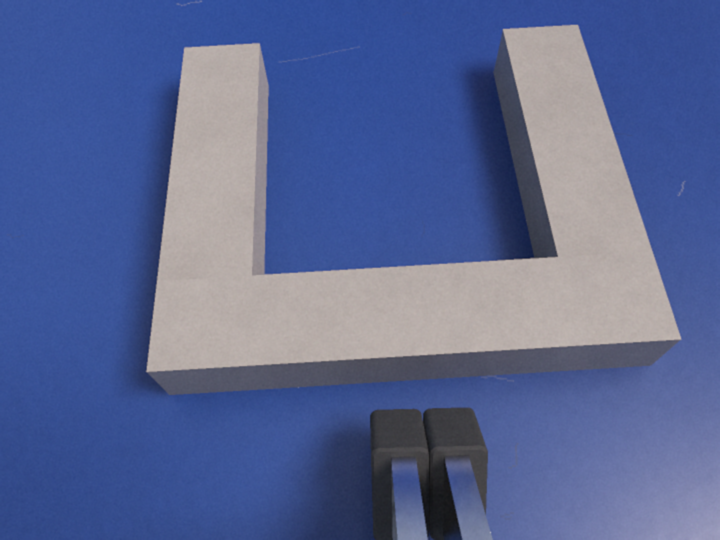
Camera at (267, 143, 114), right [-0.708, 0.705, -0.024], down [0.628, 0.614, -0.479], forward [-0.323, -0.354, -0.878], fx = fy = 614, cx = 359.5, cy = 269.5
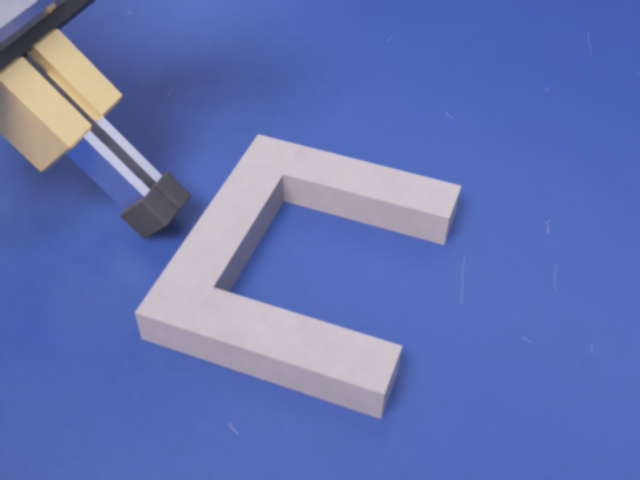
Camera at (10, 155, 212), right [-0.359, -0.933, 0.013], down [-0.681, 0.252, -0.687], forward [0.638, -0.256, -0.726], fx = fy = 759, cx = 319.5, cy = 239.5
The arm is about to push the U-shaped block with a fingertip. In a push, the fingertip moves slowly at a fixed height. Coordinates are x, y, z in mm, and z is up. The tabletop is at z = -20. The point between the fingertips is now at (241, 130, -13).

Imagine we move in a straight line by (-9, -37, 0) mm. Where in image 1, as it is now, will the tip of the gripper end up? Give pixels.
(326, 304)

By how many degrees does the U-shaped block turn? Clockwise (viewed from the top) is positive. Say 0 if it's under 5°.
12
